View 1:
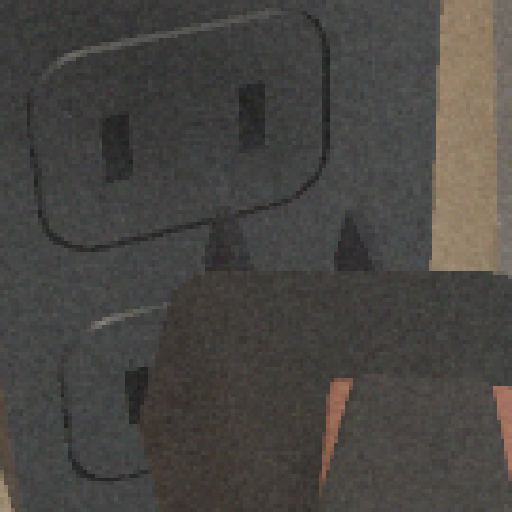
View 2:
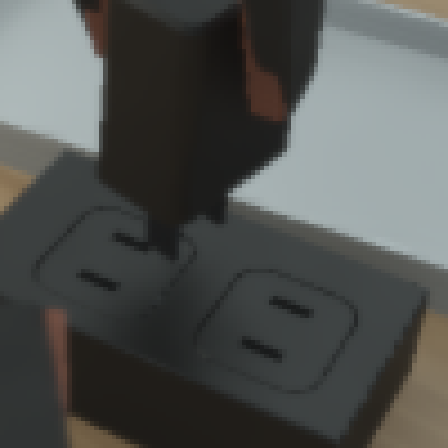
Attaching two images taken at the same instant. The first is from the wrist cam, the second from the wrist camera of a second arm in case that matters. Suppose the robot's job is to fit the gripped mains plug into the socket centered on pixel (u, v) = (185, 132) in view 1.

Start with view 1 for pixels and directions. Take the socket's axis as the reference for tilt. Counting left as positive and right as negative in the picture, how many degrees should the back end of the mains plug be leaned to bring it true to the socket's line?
-5°

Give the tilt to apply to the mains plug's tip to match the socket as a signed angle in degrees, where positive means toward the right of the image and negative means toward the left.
-5°

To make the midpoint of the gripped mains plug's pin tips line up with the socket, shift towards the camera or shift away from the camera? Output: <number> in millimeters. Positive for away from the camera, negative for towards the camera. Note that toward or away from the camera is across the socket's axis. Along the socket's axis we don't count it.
-11.4

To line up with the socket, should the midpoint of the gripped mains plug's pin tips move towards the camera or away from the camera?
towards

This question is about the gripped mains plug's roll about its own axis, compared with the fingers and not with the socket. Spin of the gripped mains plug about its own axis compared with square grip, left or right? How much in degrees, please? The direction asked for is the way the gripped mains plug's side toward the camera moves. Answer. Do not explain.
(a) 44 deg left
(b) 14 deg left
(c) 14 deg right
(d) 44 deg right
c

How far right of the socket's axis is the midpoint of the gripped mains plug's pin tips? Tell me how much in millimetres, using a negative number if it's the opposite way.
+3.3

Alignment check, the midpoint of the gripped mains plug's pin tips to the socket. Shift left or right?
left

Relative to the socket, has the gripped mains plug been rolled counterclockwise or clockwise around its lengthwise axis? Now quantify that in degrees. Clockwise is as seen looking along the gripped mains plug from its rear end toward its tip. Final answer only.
14 deg clockwise

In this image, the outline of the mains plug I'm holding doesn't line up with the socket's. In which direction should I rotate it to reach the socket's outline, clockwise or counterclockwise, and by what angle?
Counterclockwise, 14°.

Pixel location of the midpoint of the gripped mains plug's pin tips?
(282, 232)

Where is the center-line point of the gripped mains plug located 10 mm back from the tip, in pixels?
(310, 303)

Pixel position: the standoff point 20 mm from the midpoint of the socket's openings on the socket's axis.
(259, 269)

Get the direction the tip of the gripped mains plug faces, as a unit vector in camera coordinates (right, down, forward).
[-0.31, -0.56, 0.76]

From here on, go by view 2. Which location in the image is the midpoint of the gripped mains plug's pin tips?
(185, 235)

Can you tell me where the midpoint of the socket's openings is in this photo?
(115, 261)

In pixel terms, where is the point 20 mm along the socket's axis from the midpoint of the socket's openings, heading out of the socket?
(126, 168)

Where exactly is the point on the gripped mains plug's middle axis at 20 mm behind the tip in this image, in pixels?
(194, 147)

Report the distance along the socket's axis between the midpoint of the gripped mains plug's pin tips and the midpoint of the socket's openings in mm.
5.5 mm

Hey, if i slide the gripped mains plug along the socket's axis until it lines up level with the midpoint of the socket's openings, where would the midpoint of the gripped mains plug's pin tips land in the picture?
(181, 259)

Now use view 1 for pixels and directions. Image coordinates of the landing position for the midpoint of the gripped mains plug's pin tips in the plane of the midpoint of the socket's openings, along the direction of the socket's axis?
(262, 196)
